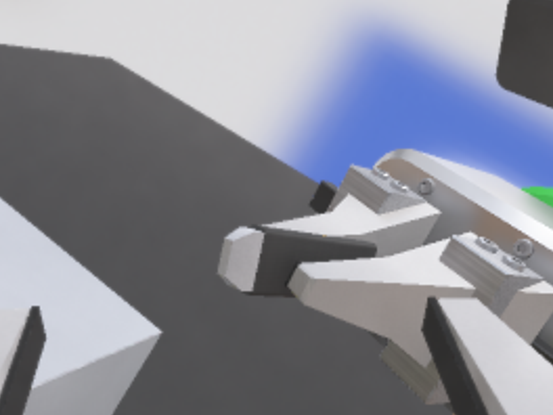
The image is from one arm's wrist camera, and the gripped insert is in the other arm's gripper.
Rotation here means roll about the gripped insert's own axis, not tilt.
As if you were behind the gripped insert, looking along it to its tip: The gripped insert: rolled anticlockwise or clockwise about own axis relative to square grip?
Clockwise
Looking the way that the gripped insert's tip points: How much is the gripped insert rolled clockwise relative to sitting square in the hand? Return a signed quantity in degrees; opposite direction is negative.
19
